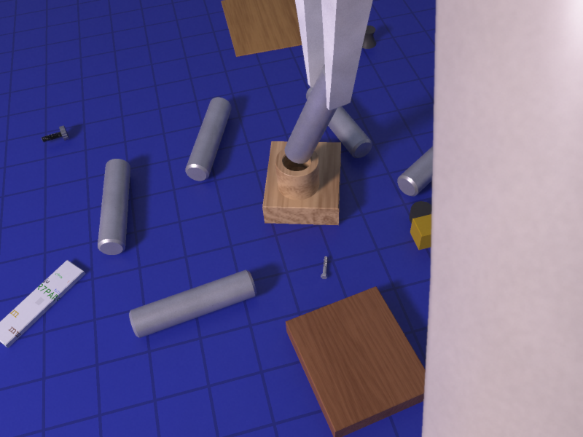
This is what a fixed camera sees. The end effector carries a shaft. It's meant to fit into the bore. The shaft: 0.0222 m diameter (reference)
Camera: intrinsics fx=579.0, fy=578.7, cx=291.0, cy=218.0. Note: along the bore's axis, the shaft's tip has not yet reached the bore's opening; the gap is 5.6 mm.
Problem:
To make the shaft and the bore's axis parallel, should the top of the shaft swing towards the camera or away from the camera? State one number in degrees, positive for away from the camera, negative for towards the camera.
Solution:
7

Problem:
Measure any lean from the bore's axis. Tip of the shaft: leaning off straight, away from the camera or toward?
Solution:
Away

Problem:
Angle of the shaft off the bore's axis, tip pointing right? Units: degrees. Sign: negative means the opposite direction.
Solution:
-19

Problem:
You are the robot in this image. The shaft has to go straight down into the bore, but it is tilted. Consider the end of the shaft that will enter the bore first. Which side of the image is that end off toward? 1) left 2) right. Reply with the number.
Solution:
1
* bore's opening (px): (297, 160)
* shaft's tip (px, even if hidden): (297, 153)
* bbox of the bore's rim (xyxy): [283, 150, 311, 170]
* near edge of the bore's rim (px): (297, 170)
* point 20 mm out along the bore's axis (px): (296, 142)
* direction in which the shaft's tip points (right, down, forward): [-0.29, 0.50, 0.82]
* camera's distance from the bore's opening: 47.6 cm
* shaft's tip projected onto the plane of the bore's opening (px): (297, 158)
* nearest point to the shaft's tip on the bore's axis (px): (296, 155)
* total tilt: 21°
